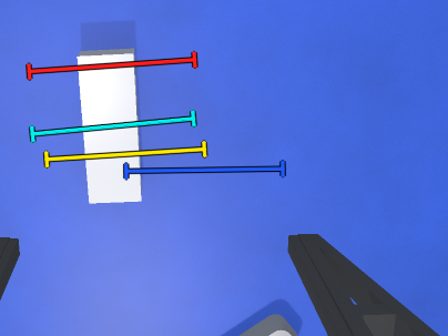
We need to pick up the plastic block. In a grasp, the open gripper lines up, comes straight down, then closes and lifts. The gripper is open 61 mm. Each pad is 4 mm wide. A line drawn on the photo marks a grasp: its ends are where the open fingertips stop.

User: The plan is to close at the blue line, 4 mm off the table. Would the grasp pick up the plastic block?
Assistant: No
